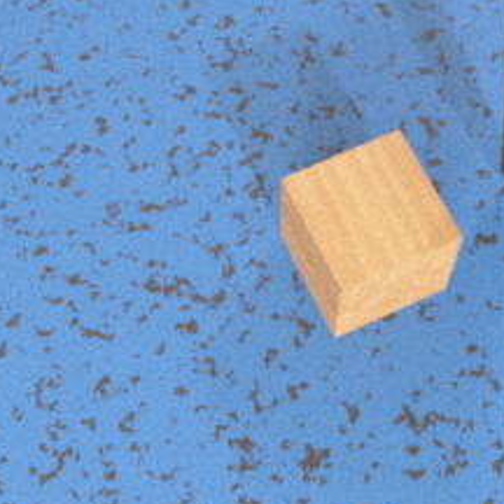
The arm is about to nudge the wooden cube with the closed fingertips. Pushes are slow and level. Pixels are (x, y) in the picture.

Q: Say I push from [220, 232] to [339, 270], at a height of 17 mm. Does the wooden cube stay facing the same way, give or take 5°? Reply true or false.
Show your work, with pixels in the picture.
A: In the picture, it goes mostly right.
The center of mass is at [366, 235]. Projected to the push's height, it's at [367, 230].
The push's line passes below the center of mass.
Pushing right, below the center of mass, turns it counterclockwise.
Answer: false
